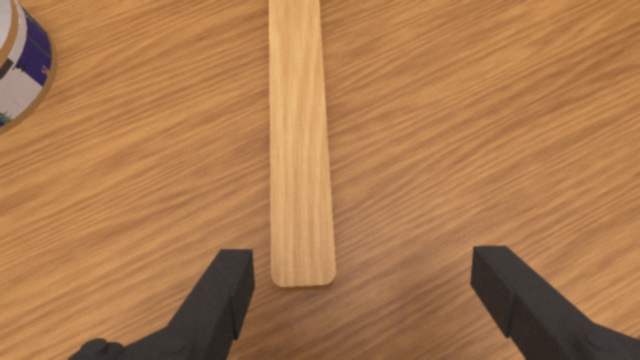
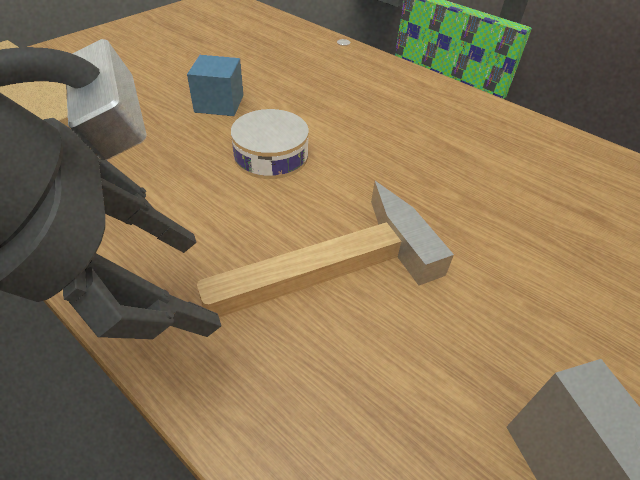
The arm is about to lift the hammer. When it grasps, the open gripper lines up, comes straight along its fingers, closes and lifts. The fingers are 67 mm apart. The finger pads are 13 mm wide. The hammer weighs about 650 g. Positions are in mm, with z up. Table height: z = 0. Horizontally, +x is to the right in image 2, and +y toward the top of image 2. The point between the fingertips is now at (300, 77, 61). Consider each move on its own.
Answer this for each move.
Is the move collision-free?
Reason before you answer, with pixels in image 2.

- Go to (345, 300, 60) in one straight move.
Path of the gripper's tip: (199, 281) to (282, 114)
Height above the table: 61 mm to 60 mm
Nothing is in the way.
Answer: Yes.

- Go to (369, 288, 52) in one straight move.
Path of the gripper's tip: (199, 281) to (305, 128)
Height above the table: 61 mm to 52 mm
Nothing is in the way.
Answer: Yes.

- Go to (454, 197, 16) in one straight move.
Path of the gripper's tip: (199, 281) to (390, 215)
Height above the table: 61 mm to 16 mm
After 180 mm, a finger hits the hammer at (384, 246).
Answer: No.

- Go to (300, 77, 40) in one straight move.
Path of the gripper's tip: (199, 281) to (204, 298)
Height above the table: 61 mm to 40 mm
Nothing is in the way.
Answer: Yes.
